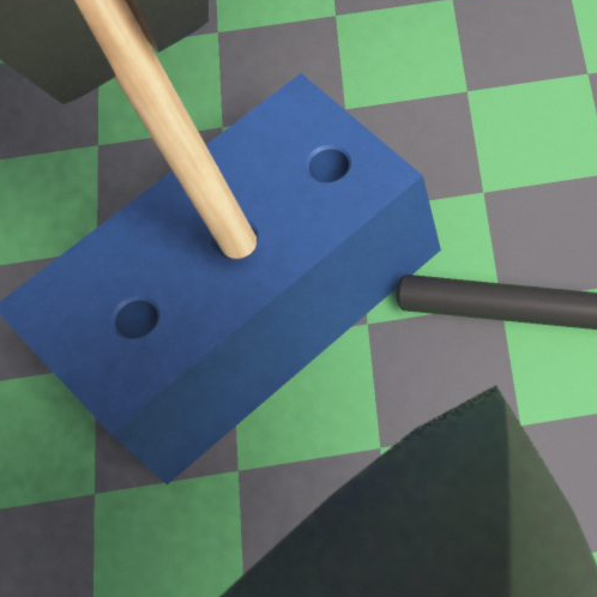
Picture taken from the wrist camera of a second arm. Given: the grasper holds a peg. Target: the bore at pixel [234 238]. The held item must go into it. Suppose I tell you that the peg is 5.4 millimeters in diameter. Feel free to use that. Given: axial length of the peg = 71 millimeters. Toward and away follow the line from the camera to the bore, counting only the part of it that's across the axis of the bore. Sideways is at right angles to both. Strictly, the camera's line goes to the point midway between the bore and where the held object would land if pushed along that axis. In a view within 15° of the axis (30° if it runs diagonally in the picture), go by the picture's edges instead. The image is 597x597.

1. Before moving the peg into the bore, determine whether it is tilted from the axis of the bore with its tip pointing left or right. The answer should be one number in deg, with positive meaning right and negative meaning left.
1
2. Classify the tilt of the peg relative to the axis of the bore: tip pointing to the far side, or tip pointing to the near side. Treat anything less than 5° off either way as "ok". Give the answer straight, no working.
ok
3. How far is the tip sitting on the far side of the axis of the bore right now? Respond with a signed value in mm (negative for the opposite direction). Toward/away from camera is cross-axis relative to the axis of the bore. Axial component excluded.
-7.8
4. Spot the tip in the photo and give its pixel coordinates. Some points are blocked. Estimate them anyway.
[240, 245]
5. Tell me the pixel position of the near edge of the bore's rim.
[243, 253]
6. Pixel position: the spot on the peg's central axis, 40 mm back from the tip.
[130, 58]
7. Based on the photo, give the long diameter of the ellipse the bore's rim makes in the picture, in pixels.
42 px
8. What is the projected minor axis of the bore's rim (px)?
34 px
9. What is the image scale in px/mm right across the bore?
6.4
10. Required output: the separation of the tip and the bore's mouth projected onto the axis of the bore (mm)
8.2 mm
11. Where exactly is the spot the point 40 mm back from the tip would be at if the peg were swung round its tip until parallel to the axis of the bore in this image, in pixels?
[133, 57]
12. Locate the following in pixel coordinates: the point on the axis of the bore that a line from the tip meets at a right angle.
[218, 208]
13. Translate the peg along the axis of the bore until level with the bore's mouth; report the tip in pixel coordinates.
[256, 273]
